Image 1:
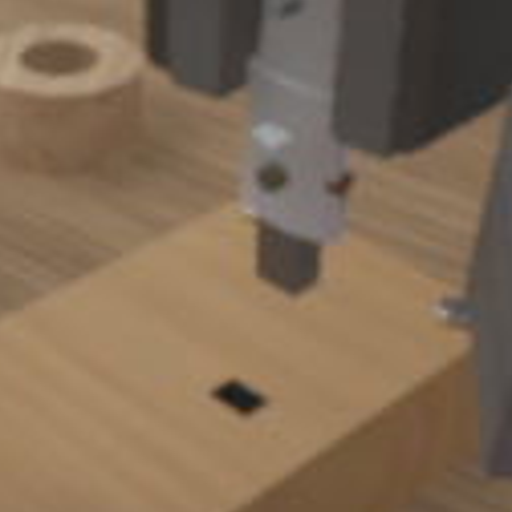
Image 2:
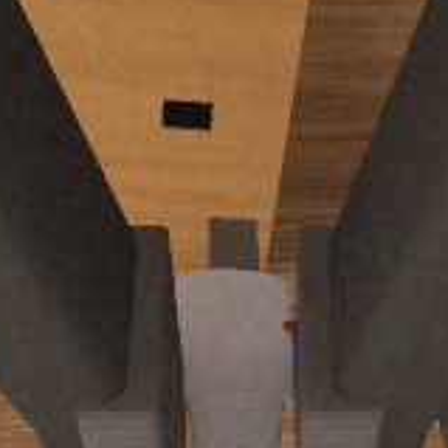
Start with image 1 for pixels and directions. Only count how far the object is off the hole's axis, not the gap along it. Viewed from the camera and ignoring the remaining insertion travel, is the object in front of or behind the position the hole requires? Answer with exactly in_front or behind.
in_front

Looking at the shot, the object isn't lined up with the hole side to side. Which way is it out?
Right

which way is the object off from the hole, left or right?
right

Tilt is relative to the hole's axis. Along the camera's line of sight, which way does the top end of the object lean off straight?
Toward the camera
